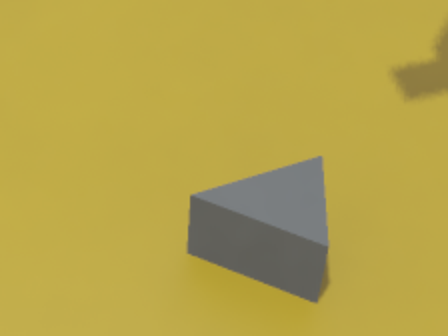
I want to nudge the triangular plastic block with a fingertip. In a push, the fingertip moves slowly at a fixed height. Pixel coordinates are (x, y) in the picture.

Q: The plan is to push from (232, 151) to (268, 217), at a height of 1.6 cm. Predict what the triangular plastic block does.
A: It slides along with almost no turn.
